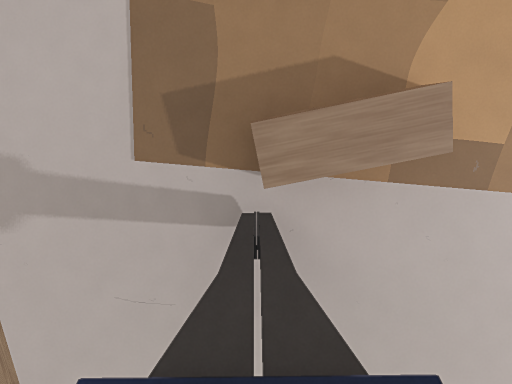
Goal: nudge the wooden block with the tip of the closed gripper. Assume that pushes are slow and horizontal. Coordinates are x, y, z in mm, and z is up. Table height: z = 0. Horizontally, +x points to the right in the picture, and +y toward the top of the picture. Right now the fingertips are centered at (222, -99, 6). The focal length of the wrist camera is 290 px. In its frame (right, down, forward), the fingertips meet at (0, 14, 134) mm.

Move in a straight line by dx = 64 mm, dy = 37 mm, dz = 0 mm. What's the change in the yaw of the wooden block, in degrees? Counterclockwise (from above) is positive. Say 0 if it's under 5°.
10
